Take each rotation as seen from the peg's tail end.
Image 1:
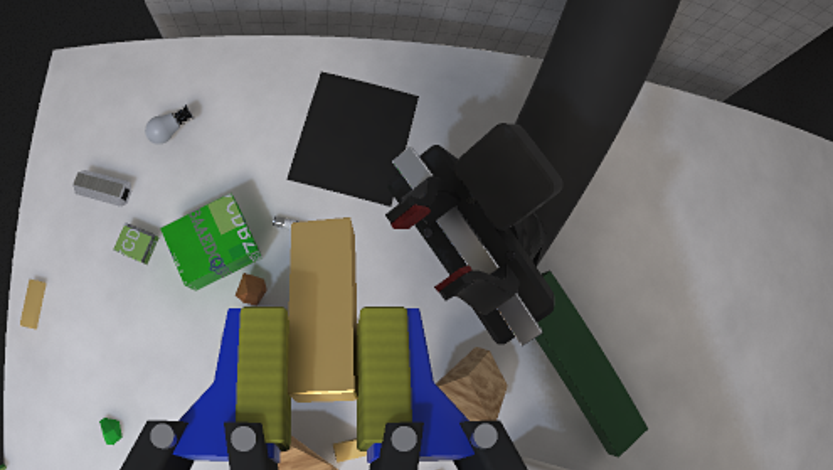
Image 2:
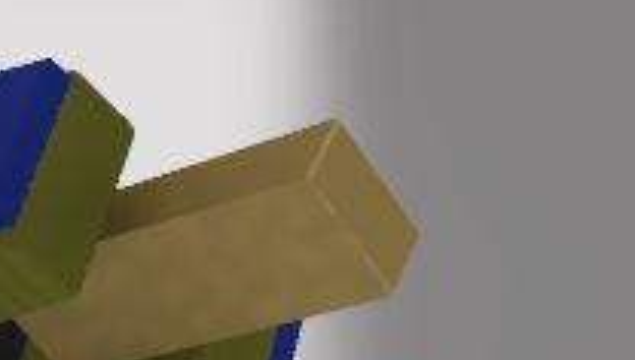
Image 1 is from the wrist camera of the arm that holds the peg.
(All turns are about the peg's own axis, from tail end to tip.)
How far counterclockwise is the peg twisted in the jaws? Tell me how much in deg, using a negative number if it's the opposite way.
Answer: 10
